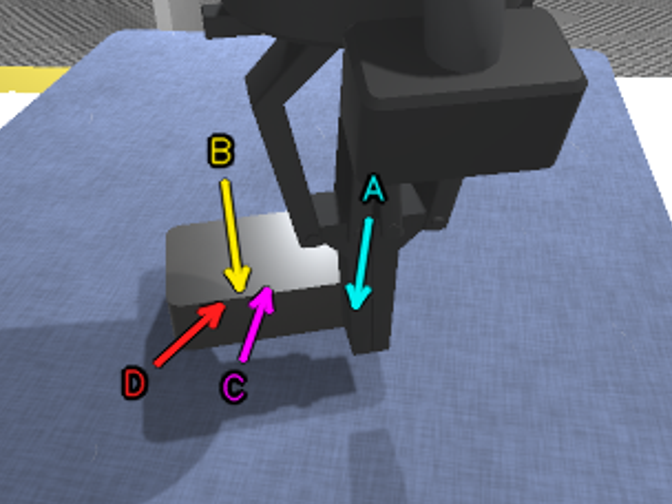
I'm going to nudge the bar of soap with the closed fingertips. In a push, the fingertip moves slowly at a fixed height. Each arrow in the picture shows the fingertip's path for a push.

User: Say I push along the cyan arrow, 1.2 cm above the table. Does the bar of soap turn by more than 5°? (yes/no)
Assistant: yes
